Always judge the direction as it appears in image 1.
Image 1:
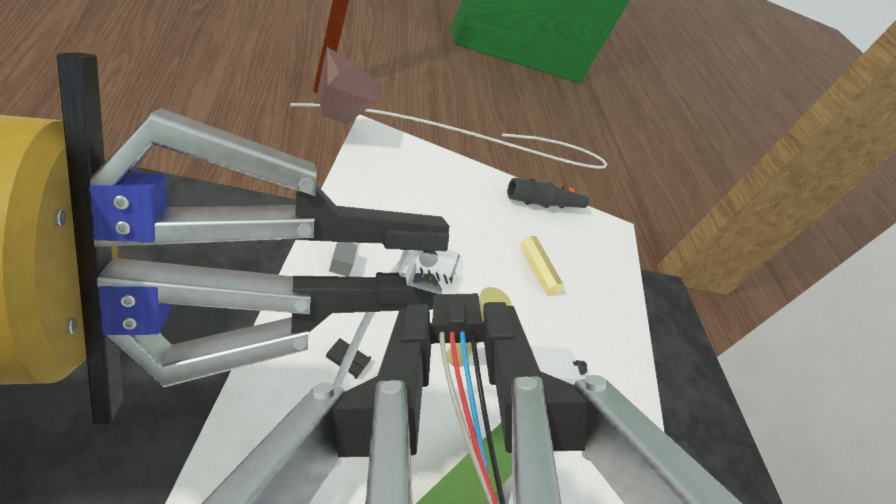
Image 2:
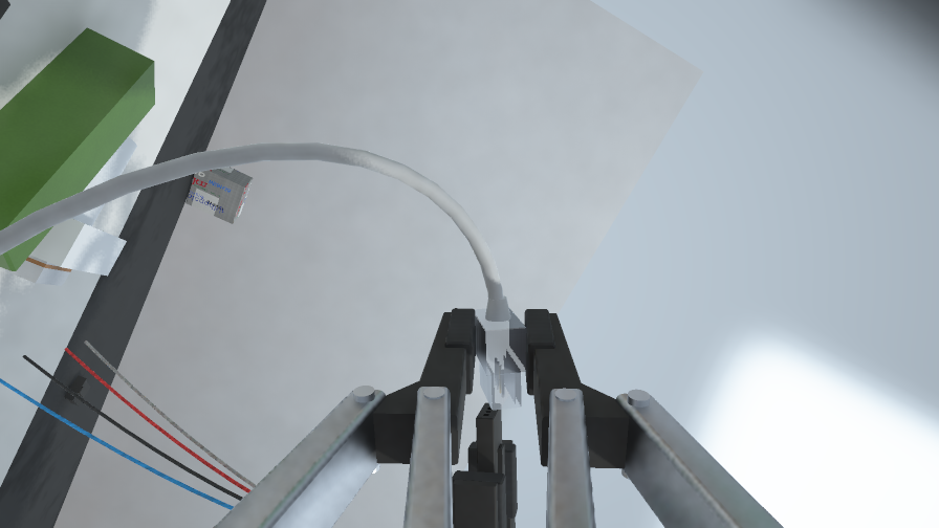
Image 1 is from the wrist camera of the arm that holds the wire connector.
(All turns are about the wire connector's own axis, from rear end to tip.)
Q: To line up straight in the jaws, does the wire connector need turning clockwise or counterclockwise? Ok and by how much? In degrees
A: 0 deg

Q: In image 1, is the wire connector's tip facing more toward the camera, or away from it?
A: Away

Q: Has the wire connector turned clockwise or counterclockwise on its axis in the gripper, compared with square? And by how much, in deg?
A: 0 deg
